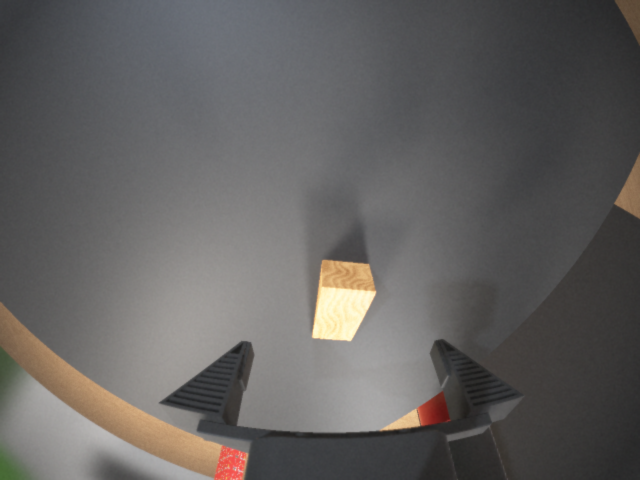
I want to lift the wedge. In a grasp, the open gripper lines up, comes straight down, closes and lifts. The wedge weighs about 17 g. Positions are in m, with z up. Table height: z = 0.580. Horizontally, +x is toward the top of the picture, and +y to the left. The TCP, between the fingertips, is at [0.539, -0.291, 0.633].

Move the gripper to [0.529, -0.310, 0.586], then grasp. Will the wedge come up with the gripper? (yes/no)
yes

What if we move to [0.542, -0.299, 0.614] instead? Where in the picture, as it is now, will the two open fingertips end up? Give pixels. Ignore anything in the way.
[273, 317] and [435, 315]

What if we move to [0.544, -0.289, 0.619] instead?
[252, 319] and [422, 319]
